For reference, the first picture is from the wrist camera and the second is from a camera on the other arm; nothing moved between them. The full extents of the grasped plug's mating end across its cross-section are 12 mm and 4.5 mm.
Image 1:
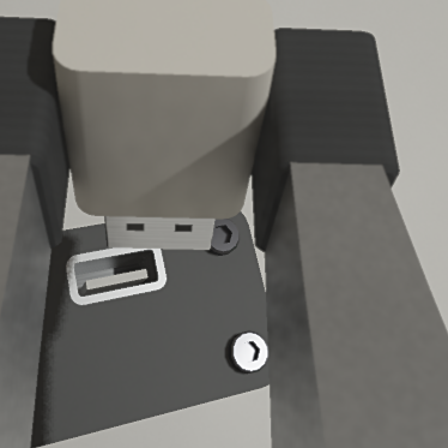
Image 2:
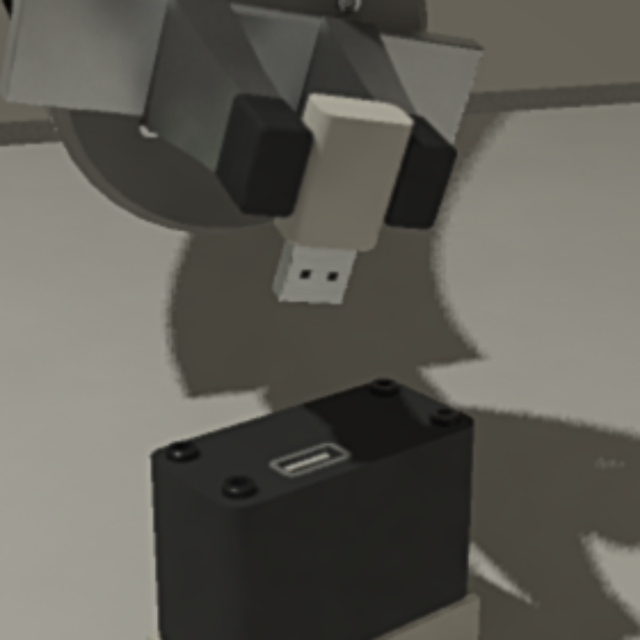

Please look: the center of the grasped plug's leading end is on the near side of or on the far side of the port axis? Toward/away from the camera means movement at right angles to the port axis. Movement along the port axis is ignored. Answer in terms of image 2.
Far side

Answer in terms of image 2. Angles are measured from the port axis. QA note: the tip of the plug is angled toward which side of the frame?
Left

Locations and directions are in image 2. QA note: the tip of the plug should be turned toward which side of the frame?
Right

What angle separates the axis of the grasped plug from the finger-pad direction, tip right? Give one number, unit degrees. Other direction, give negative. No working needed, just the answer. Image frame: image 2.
0

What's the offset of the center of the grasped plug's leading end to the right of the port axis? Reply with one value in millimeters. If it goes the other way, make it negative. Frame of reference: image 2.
-0.7

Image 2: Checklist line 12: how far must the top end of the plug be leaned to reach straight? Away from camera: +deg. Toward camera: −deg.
7°

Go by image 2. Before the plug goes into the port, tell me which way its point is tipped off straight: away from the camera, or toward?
Away

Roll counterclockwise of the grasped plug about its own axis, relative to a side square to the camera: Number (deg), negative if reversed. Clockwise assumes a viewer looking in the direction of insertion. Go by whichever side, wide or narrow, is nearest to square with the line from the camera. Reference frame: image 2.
28

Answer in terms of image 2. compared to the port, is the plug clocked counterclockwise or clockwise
clockwise
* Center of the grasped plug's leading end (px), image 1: [159, 231]
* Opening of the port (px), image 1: [116, 272]
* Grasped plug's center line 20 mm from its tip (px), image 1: [162, 139]
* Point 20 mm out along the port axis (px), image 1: [139, 244]
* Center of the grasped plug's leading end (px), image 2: [306, 297]
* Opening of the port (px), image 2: [310, 459]
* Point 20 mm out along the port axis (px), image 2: [310, 358]
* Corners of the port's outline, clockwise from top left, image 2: [274, 464], [328, 445], [346, 455], [291, 474]
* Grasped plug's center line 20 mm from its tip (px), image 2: [335, 195]
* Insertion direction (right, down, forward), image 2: [-0.01, 0.94, 0.35]
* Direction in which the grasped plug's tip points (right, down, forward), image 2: [-0.27, 0.86, 0.44]
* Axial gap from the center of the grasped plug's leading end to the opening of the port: 31.4 mm
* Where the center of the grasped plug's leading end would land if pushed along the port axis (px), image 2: [306, 457]
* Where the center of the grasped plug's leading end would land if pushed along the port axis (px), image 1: [118, 279]

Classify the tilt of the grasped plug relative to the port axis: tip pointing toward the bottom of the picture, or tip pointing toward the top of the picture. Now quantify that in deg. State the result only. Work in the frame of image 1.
Down, 12°
